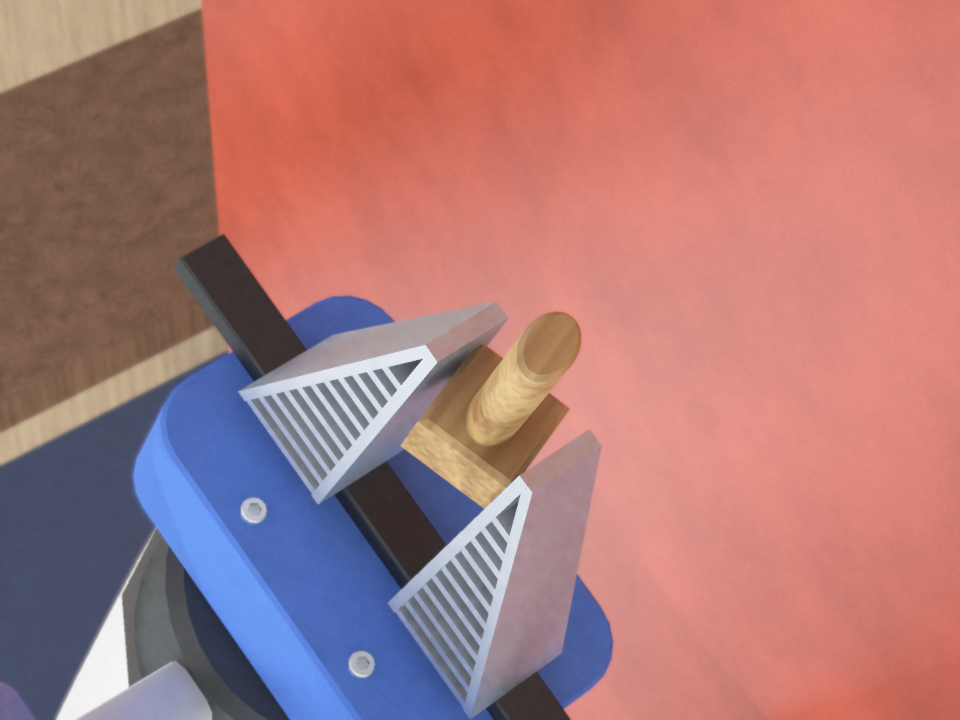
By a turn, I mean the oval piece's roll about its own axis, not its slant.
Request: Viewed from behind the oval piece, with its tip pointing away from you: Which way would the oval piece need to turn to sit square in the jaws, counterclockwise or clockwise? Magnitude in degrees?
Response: 18° counterclockwise
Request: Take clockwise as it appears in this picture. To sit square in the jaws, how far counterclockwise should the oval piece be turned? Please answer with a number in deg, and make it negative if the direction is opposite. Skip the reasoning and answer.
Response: -18
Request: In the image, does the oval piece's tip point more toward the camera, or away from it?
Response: toward
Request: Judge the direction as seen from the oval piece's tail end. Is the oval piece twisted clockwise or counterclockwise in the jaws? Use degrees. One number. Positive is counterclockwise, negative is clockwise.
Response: -18
